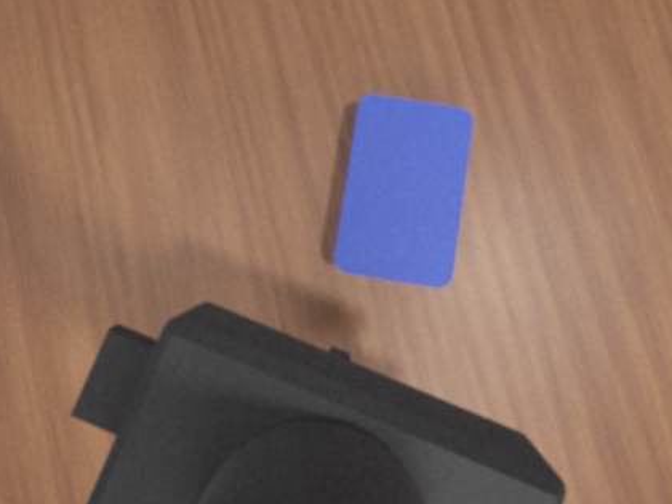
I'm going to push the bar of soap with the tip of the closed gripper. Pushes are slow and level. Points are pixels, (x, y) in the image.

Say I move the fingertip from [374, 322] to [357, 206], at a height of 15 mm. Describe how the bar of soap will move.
It slides, and turns clockwise by about 25° (seen from above).
